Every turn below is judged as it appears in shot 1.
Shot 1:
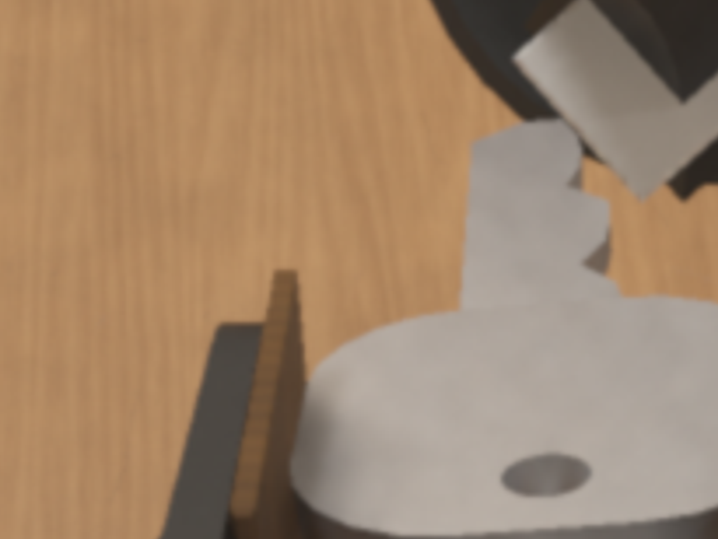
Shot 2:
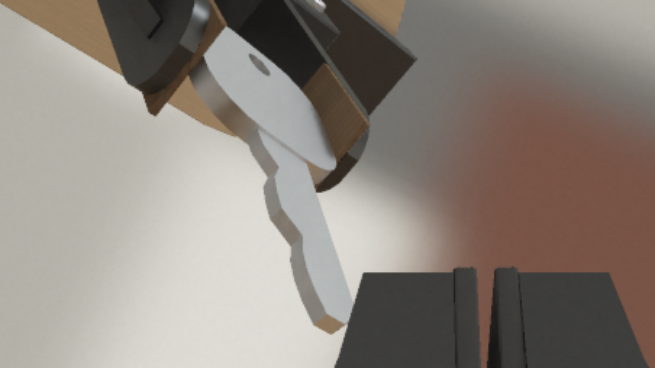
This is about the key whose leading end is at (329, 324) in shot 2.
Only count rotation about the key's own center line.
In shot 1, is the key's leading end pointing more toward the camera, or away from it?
Away

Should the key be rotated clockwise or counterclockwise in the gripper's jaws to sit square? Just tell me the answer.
Clockwise

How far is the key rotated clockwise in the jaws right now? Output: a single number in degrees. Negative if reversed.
-4

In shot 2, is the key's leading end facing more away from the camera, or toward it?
Toward
